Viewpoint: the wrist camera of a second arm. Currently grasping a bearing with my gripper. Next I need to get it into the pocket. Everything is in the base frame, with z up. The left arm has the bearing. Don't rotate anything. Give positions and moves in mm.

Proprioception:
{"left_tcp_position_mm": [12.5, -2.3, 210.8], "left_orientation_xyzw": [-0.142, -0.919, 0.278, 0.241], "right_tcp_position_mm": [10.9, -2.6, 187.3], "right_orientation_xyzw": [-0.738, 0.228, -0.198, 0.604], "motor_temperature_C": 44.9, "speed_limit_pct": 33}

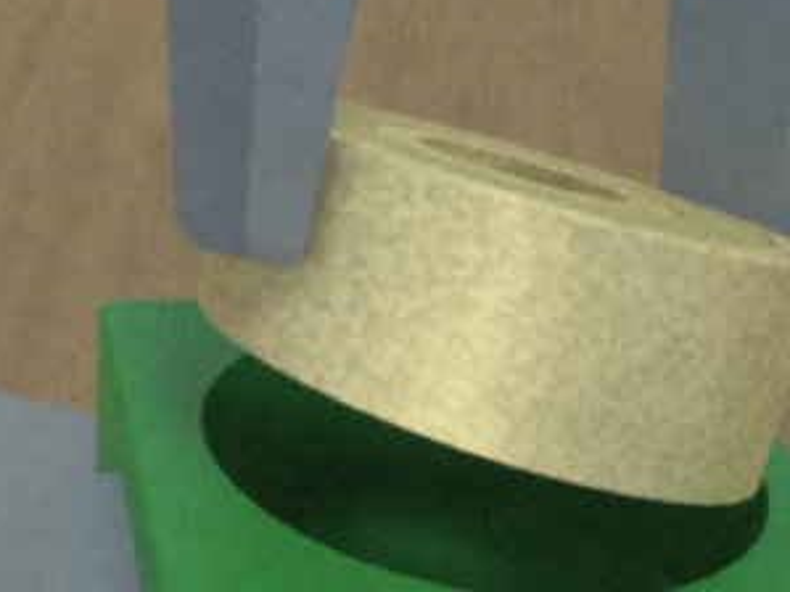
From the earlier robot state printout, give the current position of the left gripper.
[12.5, -2.3, 210.8]
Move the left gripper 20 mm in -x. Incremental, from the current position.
[-20.0, 0.0, 0.0]
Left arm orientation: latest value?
[-0.142, -0.919, 0.278, 0.241]
